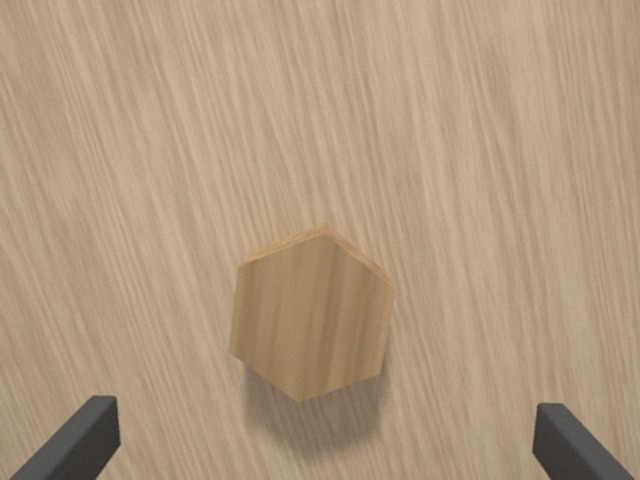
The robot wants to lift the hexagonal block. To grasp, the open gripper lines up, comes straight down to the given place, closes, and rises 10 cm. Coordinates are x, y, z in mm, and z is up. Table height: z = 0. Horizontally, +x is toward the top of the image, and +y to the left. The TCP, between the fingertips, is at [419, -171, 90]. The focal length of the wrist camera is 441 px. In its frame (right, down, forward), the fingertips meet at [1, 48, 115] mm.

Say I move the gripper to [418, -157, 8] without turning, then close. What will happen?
It's held firmly, and lifts cleanly.

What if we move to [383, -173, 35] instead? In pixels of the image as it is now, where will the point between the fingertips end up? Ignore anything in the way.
[332, 423]

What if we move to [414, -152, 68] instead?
[264, 395]
